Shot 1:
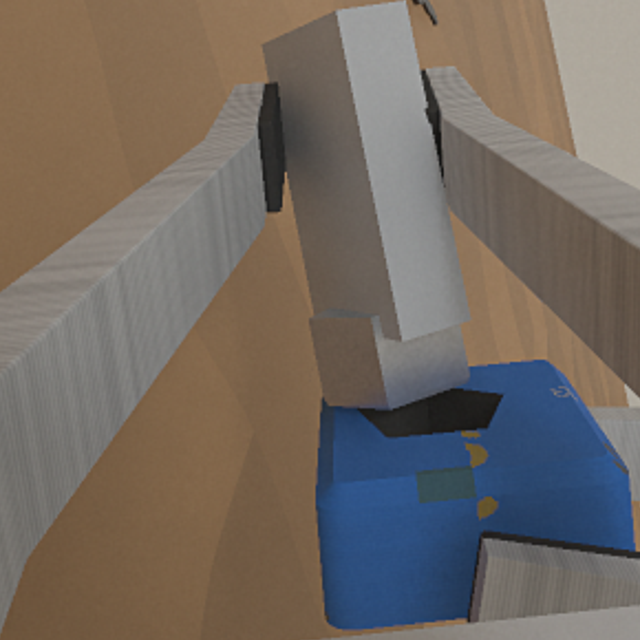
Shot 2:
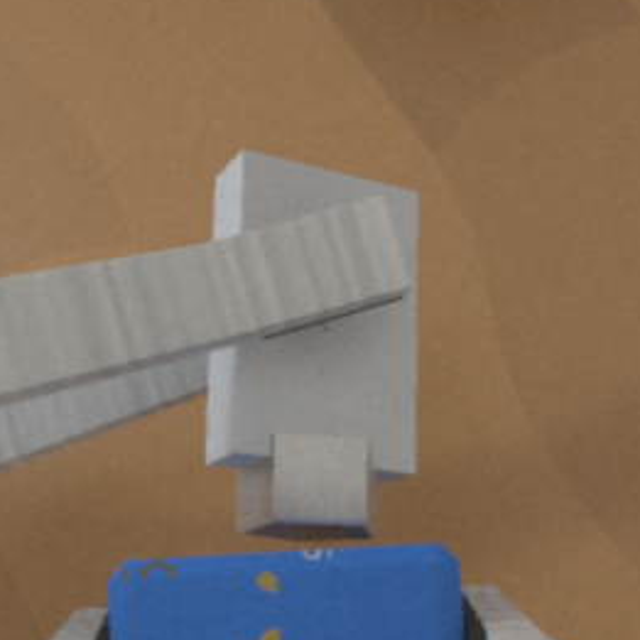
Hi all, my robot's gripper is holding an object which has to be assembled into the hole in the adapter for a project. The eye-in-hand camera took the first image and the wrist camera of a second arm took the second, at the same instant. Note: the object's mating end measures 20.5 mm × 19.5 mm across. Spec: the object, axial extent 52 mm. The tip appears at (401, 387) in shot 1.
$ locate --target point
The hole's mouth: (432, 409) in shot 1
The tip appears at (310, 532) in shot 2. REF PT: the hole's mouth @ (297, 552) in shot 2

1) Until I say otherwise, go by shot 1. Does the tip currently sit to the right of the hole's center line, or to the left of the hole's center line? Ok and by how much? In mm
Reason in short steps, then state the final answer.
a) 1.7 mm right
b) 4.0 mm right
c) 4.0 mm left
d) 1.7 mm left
Tip at (401, 387), hole at (432, 409)
Gap along the axis ≈ 2.8 mm
Pushed straight in, it lands at (402, 407)
Its miss has a component of 29.0 px to the left
Scale that way ≈ 7.25 px/mm
Offset = 29.0 / 7.25 = 4.0 mm
So: c

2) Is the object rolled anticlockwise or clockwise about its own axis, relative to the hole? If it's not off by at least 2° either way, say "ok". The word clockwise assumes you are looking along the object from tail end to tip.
Anticlockwise

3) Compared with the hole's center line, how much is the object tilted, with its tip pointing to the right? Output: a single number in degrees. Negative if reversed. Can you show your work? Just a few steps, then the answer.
Tip at (401, 387)
50 mm back along its center line: (331, 36)
If it were straight, that would be at (370, 28)
The difference has a component of 41.1 px to the left
At about 7.11 px/mm, that's 41.1 / 7.11 = 5.8 mm
Its tail end leans asin(5.8 / 50) = 7° that way, so its tip points to the right
So: 7

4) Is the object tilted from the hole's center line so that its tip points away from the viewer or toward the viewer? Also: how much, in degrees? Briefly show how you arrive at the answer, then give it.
If it were straight, the object would be seen about 72° from end-on
It's seen about 76° from end-on
Its tail end leans 76 - 72 = 4° away from the viewer, so its tip points toward the viewer
So: 4° toward

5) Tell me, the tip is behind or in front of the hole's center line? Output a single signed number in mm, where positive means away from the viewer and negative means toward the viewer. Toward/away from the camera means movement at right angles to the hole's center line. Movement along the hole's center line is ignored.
1.8

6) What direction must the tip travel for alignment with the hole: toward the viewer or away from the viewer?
Toward
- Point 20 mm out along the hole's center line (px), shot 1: (419, 264)
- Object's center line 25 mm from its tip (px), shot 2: (313, 361)
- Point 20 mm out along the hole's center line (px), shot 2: (289, 408)
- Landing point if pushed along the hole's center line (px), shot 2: (311, 552)

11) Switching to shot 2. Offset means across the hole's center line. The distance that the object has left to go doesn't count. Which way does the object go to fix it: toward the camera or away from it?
Toward the camera, 4.0 mm.

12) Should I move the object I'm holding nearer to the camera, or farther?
I should move it nearer.
